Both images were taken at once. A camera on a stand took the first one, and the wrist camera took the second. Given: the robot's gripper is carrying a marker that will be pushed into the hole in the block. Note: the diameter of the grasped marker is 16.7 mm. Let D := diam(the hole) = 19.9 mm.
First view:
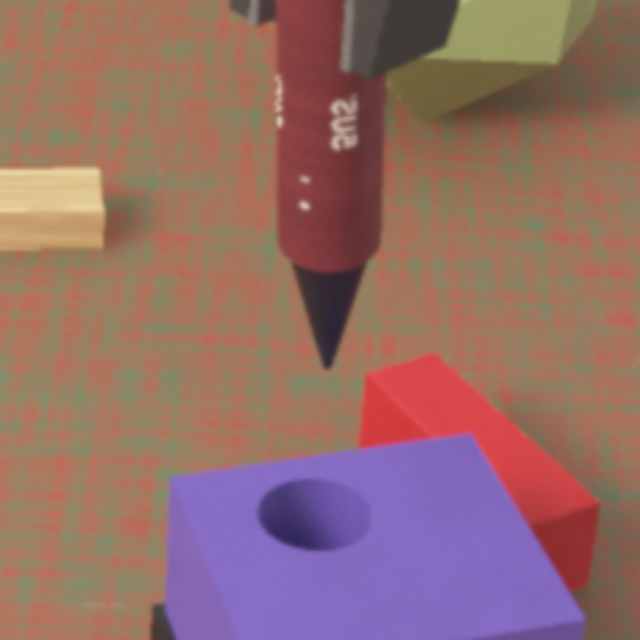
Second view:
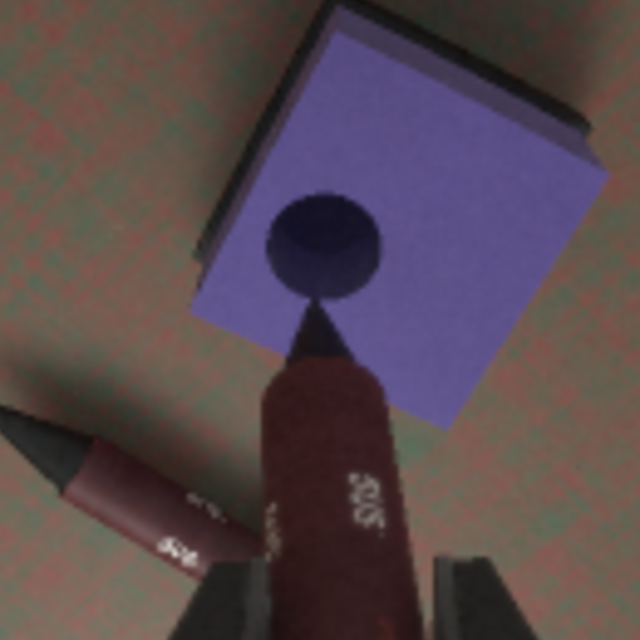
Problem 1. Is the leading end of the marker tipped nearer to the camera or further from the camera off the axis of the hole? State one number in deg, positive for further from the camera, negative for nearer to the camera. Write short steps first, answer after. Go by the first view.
If it were straight, the marker would be seen about 55° from end-on
It's seen about 47° from end-on
Its back end leans 55 - 47 = 8° nearer to the camera, so its leading end points further from the camera
=> 8
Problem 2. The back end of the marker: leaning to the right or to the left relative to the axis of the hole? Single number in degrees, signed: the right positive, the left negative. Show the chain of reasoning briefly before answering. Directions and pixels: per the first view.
Leading end at (327, 366)
50 mm back along its center line: (330, 127)
If it were straight, that would be at (347, 102)
The difference has a component of 14.4 px to the left
At about 6.47 px/mm, that's 14.4 / 6.47 = 2.2 mm
Its back end leans asin(2.2 / 50) = 3° that way, so its leading end points to the right
=> -3
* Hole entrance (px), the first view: (315, 514)
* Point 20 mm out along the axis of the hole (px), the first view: (322, 419)
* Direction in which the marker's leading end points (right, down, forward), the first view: [0.00, 0.78, 0.62]
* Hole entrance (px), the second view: (324, 247)
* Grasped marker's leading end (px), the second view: (314, 303)
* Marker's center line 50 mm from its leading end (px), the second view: (334, 515)
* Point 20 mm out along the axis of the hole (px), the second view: (322, 289)
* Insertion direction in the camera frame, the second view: [-0.03, -0.55, 0.83]
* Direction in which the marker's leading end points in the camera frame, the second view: [-0.09, -0.66, 0.74]
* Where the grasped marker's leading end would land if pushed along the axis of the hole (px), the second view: (317, 239)
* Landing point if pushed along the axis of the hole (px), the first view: (316, 507)
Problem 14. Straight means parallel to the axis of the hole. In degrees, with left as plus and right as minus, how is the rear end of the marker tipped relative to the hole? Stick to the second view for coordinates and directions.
-4°
